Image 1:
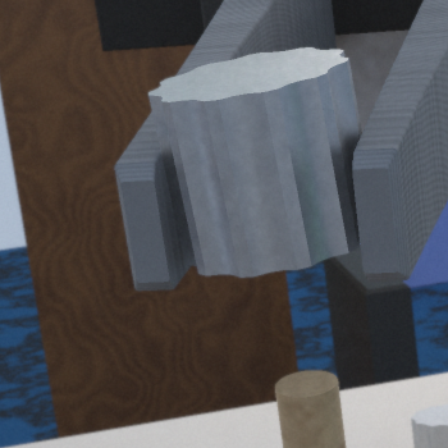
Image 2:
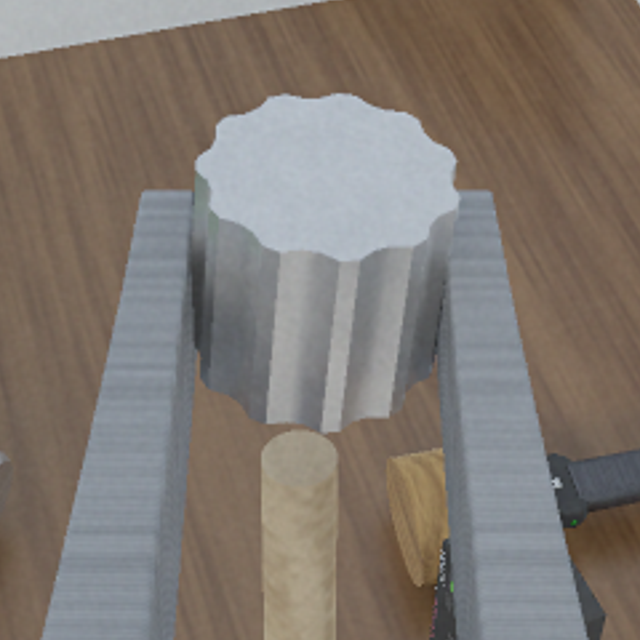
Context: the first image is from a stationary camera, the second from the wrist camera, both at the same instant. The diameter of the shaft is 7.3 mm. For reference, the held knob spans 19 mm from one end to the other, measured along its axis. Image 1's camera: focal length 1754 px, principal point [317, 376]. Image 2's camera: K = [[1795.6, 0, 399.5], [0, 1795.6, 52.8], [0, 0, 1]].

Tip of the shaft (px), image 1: [306, 383]
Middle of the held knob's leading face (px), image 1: [281, 242]
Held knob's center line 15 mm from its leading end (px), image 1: [256, 113]
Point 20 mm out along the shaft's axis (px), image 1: [285, 219]
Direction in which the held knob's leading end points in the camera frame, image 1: [0.18, 0.92, 0.36]
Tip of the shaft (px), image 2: [299, 458]
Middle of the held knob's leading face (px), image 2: [312, 340]
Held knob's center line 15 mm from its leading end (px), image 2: [325, 211]
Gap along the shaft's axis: 17 mm
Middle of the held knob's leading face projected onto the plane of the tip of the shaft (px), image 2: [311, 472]
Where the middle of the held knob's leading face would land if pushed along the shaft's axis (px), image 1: [299, 377]
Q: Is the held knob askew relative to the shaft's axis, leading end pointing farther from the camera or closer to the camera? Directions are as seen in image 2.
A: Farther
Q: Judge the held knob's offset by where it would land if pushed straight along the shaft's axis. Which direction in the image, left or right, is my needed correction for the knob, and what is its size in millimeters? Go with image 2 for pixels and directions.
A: Left, 1 mm
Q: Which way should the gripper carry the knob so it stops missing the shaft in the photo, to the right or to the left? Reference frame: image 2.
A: It should carry it to the left.
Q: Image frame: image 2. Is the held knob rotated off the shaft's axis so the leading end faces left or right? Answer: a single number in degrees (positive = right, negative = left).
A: -4
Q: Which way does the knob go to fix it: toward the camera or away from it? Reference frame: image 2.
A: Away from the camera, 2 mm.
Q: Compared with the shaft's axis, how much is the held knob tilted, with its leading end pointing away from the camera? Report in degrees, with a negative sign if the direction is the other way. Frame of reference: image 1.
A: -3
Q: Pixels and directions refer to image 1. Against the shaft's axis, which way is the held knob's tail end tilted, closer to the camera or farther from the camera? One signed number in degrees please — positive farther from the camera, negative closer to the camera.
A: 3
